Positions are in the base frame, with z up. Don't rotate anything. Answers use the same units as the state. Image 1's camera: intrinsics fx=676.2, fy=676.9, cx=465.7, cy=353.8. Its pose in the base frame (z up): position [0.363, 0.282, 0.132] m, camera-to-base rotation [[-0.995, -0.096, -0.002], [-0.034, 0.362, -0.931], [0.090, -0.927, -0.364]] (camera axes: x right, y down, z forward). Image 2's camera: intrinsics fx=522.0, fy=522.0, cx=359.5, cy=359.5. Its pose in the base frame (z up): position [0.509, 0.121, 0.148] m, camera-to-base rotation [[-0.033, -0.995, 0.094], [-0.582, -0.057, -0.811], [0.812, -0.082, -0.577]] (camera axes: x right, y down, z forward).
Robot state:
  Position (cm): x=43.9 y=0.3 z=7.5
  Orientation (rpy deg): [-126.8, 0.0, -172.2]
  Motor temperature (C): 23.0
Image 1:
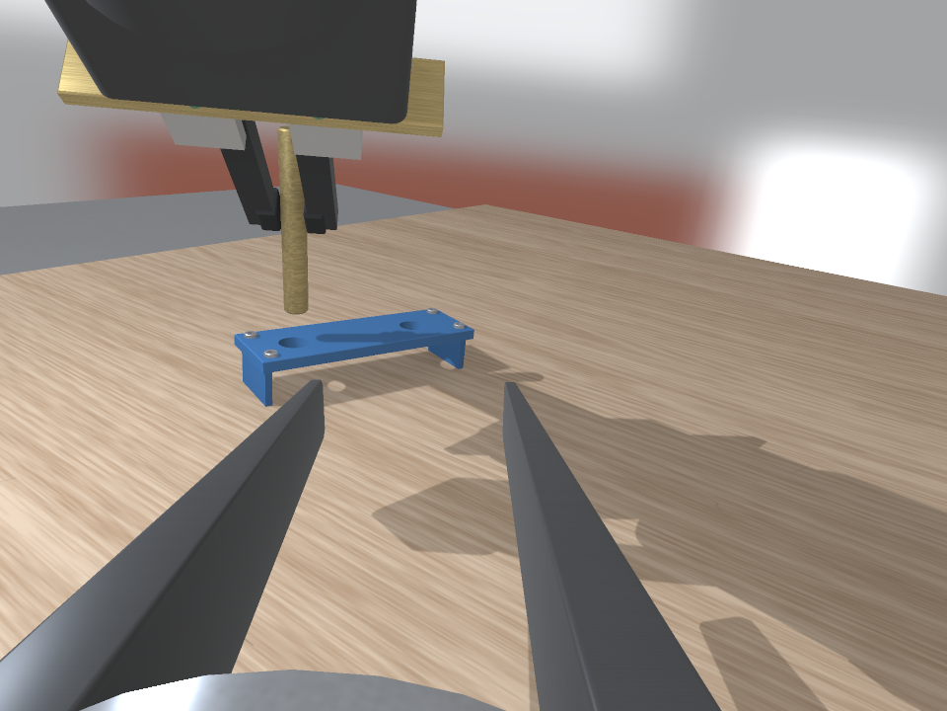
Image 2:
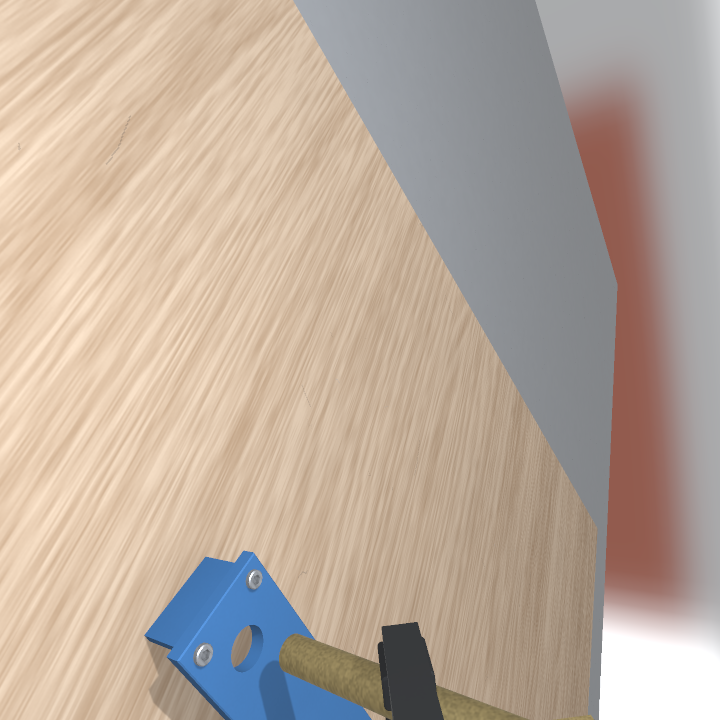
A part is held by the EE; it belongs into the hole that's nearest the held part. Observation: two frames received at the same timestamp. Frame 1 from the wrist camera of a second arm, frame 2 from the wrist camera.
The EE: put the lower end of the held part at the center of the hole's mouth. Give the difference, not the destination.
x=0.0 y=0.5 z=-1.3
